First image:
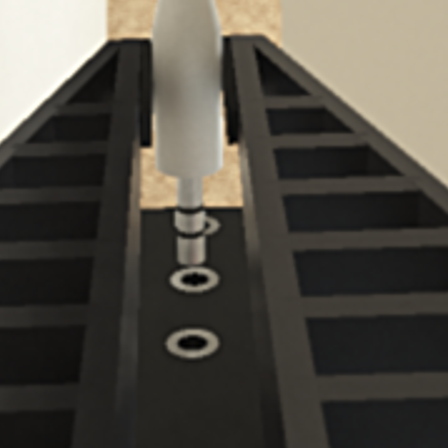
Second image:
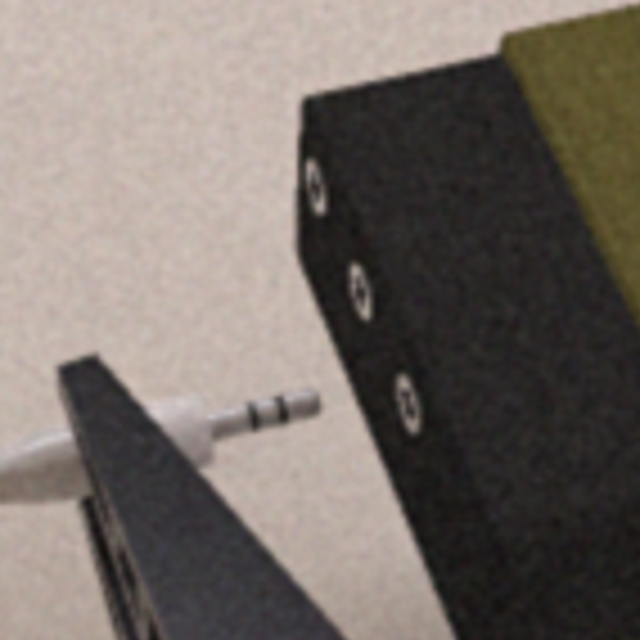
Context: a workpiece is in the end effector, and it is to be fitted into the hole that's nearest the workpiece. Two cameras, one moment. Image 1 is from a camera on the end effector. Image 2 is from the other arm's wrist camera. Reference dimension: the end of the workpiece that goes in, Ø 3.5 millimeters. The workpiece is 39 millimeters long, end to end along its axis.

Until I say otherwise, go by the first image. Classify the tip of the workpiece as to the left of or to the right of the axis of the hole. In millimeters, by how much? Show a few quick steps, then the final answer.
Leading end at (191, 262), hole at (192, 343)
Gap along the axis ≈ 10.0 mm
Pushed straight in, it lands at (193, 329)
Its miss has a component of 0.8 px right
Scale that way ≈ 7.47 px/mm
Offset = 0.8 / 7.47 = 0.1 mm
So: 0.1 mm right
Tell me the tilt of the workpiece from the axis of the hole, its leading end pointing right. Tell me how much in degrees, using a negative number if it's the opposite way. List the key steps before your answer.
Leading end at (191, 262)
30 mm back along its center line: (186, 47)
If it were straight, that would be at (184, 47)
The difference has a component of 2.1 px right
At about 7.91 px/mm, that's 2.1 / 7.91 = 0.3 mm
Its back end leans asin(0.3 / 30) = 1° that way, so its leading end points left
So: -1
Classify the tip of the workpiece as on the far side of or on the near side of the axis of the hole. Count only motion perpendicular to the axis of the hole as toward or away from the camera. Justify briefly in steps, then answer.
The first image: leading end at (191, 262), hole at (192, 343)
The second image: leading end at (318, 401), hole at (408, 404)
Let g be the gap along the axis, d the offset away from the first image's camera, and s the offset to the right in the first image
s ≈ 0.1 mm
In the first image it looks 10.4 mm out along the axis: 0.86 g + 0.51 d = 10.4
In the second image it looks -2.8 mm across the axis (down is positive): -0.81 d - 0.59 s = -2.8
Solving: g = 10.1 mm, d = 3.4 mm
So: Far side
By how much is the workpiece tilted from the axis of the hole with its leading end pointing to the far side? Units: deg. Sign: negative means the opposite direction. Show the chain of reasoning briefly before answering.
Leading end at (191, 262)
30 mm back along its center line: (186, 47)
If it were straight, that would be at (184, 47)
The difference has a component of 0.0 px to the near side
At about 2.52 px/mm, that's 0.0 / 2.52 = 0.0 mm
Its back end leans asin(0.0 / 30) = 0° that way
So: 0
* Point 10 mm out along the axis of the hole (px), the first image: (190, 275)
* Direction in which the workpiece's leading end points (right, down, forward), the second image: [0.95, -0.25, 0.18]
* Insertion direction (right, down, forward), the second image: [0.95, -0.25, 0.18]
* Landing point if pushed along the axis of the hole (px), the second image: (398, 381)
